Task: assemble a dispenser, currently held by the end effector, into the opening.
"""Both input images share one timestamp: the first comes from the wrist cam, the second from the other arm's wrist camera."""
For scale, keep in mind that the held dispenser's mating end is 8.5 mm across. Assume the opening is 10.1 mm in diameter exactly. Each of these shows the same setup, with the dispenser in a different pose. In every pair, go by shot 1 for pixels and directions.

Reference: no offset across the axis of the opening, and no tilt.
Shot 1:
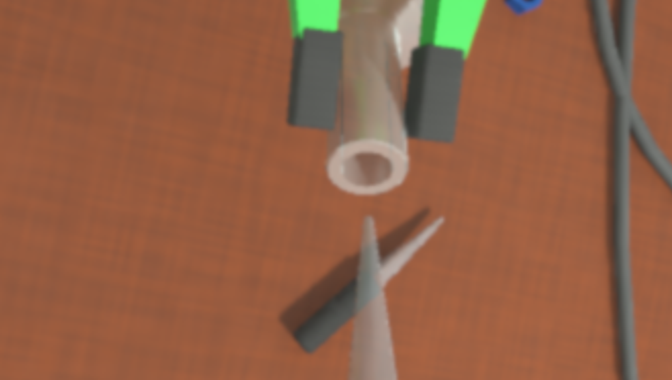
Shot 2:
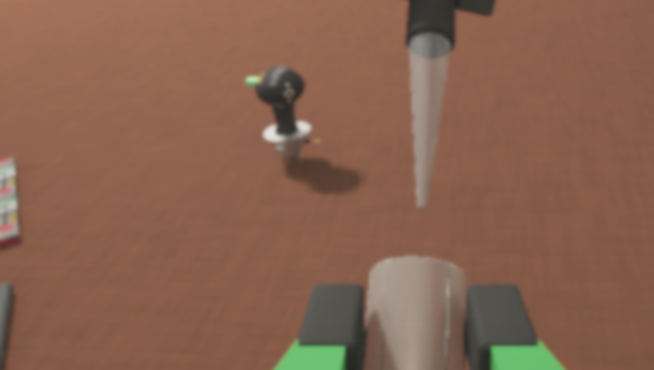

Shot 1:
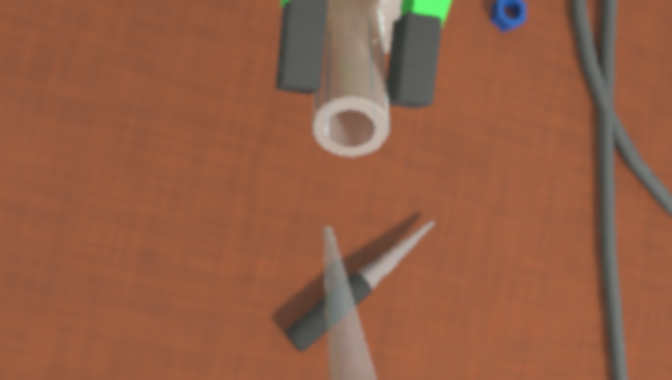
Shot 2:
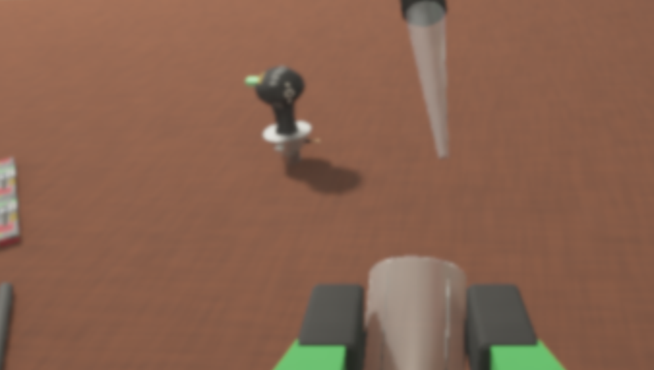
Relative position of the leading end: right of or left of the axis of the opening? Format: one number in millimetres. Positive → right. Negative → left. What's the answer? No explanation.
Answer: -4
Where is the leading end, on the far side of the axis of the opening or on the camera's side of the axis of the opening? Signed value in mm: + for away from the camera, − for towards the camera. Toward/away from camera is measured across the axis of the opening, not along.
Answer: 3
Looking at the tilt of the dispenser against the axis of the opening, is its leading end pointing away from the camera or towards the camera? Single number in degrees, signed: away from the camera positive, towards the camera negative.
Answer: -1.4
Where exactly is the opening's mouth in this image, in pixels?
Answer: [350, 129]
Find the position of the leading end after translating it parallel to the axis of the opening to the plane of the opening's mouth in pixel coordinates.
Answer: [329, 140]

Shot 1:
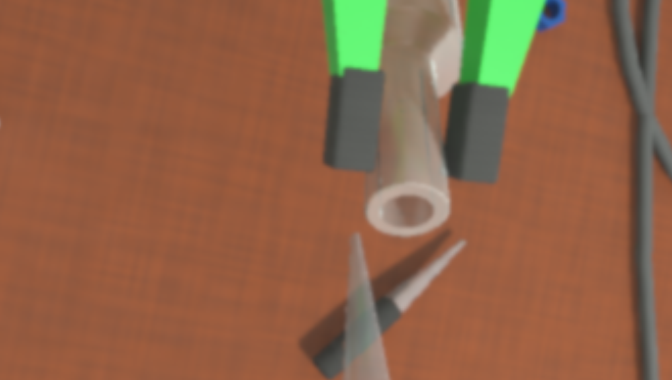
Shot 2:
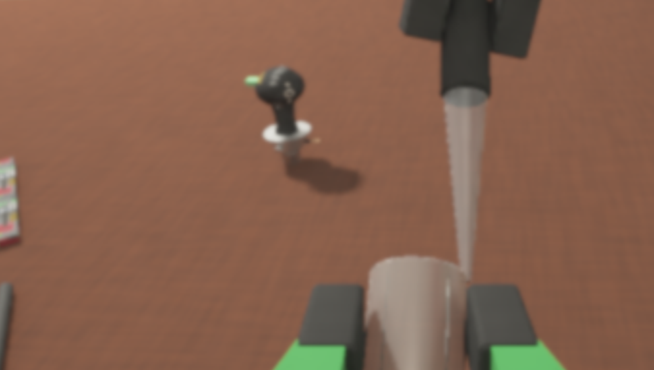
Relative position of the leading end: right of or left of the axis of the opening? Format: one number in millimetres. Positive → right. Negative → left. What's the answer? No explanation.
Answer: -10
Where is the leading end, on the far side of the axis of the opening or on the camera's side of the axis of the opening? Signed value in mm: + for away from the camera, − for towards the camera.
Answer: 5
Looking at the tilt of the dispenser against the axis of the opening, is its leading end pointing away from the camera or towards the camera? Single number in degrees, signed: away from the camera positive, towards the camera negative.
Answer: 5.8
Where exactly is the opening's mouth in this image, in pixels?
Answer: [407, 212]
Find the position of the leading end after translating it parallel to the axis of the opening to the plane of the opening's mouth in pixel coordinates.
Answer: [355, 228]
